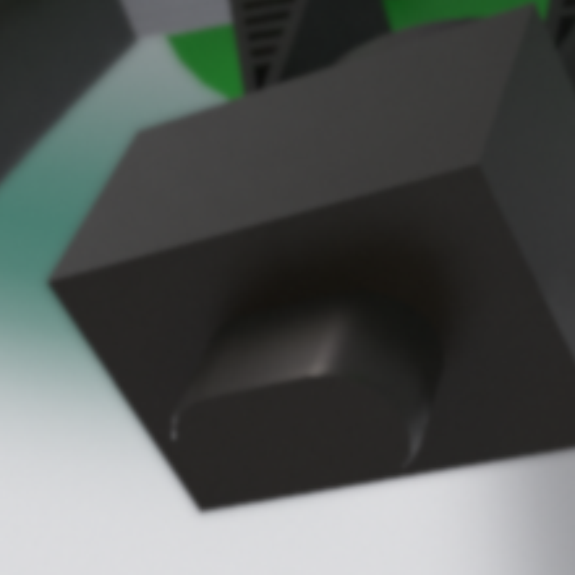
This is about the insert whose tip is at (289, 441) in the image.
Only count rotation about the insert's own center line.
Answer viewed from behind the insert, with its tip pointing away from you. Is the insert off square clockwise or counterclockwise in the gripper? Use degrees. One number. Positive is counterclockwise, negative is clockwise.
-9.4
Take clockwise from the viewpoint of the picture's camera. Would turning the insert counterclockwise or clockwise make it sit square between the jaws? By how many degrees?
clockwise, 9.4°
